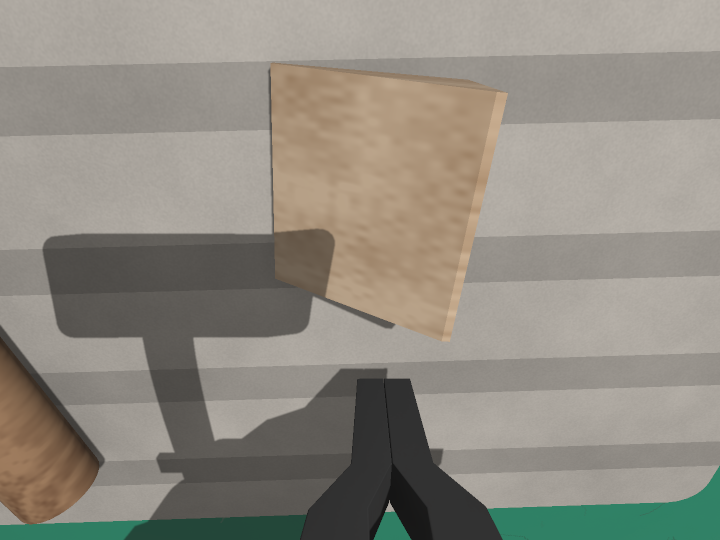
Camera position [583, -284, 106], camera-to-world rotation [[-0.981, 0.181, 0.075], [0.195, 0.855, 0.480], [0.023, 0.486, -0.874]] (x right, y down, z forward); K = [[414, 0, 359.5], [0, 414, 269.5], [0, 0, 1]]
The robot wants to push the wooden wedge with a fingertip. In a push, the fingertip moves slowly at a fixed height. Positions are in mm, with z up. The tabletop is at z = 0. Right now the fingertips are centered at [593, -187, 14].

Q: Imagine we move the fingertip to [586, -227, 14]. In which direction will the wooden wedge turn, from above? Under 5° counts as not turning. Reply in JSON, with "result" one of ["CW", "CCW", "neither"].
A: {"result": "neither"}

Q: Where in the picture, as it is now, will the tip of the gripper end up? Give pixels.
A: [381, 288]

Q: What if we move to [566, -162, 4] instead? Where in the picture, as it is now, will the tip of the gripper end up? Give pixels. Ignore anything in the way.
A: [465, 414]

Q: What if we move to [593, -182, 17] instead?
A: [386, 416]

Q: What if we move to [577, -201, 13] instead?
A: [427, 353]

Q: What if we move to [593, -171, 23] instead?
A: [393, 456]
